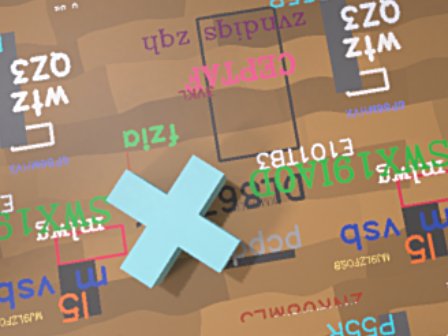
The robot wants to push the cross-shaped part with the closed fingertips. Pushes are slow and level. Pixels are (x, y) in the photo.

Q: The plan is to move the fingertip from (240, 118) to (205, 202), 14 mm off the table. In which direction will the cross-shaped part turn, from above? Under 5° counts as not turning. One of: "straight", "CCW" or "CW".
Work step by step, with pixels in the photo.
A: In the photo, it goes mostly down.
The center of mass is at (176, 221).
The push's line passes right of the center of mass.
Pushing down, right of the center of mass, turns it clockwise.
Answer: CW
